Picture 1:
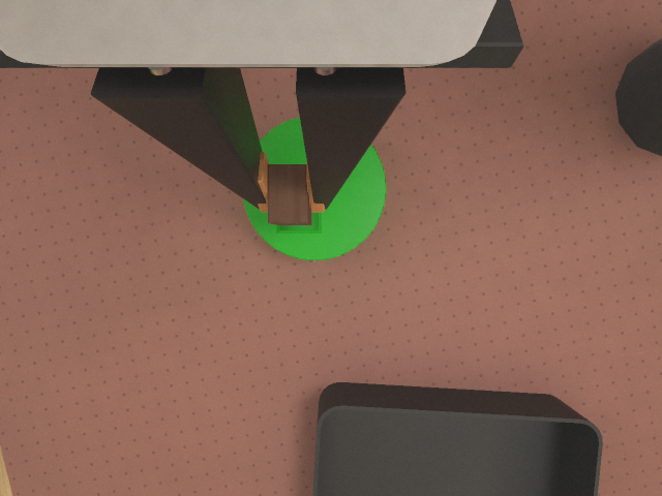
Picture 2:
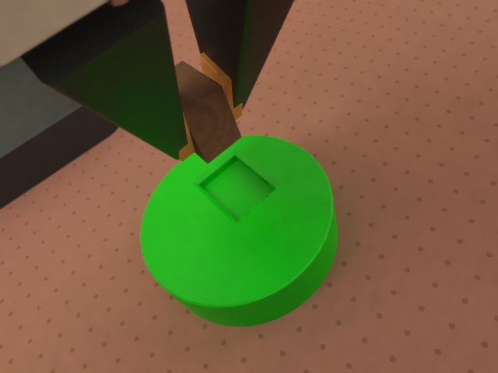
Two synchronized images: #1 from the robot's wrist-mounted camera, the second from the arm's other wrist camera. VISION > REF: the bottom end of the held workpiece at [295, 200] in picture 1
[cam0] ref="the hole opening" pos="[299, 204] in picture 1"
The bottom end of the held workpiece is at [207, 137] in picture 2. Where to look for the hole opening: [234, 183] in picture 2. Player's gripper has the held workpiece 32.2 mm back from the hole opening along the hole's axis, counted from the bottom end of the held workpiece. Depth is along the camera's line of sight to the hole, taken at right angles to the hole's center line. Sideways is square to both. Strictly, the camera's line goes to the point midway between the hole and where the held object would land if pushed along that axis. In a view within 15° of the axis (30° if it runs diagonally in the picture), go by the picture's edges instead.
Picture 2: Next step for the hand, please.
It's lined up and straight, so push it straight in.
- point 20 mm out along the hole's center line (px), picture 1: [295, 201]
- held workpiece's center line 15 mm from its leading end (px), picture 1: [291, 197]
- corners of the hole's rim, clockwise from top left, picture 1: [279, 178], [318, 178], [318, 230], [280, 230]
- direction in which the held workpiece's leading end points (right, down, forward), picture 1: [0.00, -0.05, 1.00]
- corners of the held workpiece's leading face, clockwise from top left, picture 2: [178, 135], [206, 114], [239, 139], [209, 162]
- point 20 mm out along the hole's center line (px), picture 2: [221, 156]
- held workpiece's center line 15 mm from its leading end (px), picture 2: [194, 109]
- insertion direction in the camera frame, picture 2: [0.25, 0.58, 0.78]
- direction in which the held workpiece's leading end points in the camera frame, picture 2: [0.25, 0.58, 0.78]
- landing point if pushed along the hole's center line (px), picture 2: [231, 184]
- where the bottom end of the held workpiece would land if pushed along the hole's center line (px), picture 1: [301, 206]
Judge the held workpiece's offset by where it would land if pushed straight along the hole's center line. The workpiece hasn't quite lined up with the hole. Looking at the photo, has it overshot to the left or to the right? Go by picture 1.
It has overshot to the right.
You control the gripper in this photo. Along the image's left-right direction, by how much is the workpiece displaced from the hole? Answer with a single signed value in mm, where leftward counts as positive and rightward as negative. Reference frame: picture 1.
-1.3 mm
